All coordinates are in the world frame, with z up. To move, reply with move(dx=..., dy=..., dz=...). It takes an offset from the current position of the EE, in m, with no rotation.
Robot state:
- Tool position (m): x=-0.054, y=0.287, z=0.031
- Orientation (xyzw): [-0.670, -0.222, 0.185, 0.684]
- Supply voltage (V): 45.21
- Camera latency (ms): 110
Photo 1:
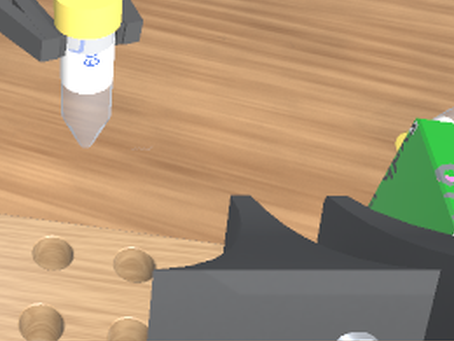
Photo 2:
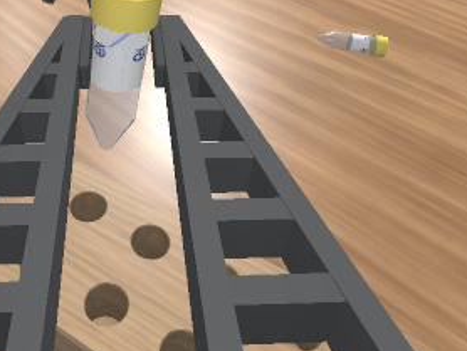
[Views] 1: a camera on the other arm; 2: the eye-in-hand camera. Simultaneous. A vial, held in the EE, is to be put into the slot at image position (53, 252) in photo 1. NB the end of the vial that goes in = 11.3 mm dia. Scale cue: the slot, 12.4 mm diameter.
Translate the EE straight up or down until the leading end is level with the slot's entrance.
move(dx=0.000, dy=0.000, dz=-0.053)
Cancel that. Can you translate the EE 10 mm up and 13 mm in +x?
move(dx=0.013, dy=0.000, dz=0.010)
